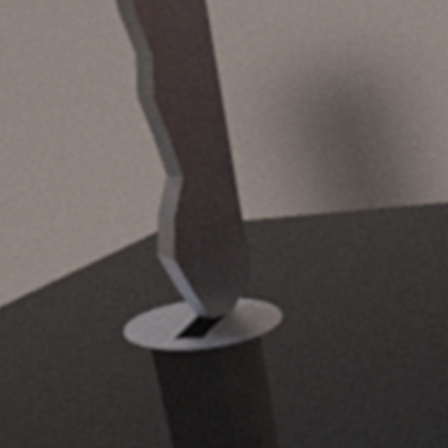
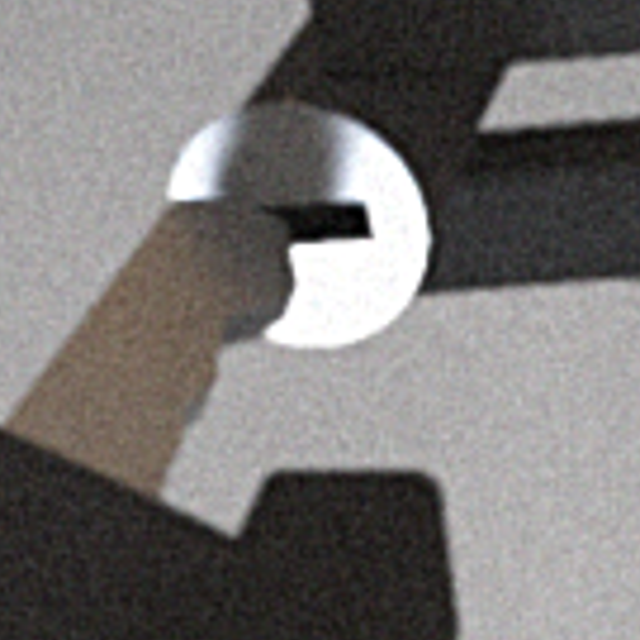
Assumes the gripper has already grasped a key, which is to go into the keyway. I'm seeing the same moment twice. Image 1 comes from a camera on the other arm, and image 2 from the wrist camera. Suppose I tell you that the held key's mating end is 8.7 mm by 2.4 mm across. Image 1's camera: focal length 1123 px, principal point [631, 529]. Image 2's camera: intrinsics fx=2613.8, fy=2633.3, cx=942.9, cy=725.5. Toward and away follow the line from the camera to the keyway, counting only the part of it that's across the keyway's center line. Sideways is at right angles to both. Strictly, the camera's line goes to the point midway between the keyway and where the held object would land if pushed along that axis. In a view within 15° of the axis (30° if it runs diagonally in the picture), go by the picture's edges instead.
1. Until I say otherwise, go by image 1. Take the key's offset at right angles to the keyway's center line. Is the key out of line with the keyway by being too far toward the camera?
No
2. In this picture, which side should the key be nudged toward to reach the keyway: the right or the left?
It should be nudged toward the left.
